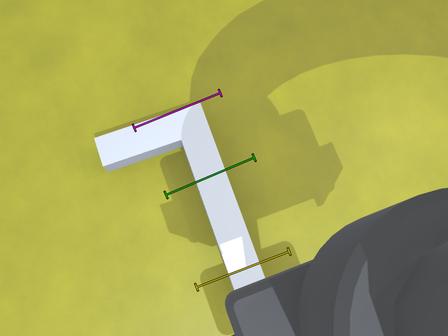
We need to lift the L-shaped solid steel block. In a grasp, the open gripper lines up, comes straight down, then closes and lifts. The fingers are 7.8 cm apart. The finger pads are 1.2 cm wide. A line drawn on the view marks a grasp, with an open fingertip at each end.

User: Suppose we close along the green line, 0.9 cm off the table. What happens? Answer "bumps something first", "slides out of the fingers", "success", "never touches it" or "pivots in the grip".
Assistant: success
